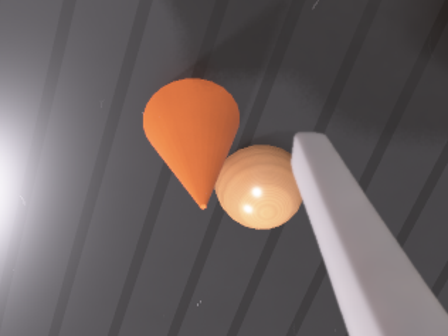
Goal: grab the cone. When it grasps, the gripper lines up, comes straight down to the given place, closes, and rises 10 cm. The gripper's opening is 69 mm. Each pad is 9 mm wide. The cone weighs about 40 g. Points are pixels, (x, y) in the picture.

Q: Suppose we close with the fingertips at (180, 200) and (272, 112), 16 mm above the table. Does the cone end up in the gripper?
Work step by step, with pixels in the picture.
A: Way in: clear.
The fingers overlap it by 10 mm from their tips.
They meet a corner or a slope.
That's too steep for friction to hold.
Answer: No.
